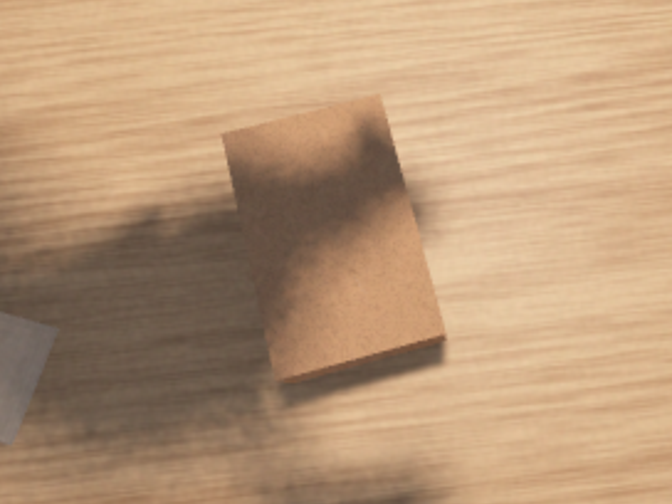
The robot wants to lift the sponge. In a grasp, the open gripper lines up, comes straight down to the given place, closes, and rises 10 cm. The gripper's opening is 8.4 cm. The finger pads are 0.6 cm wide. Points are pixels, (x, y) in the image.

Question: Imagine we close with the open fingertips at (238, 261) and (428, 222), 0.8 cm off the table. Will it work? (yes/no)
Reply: yes
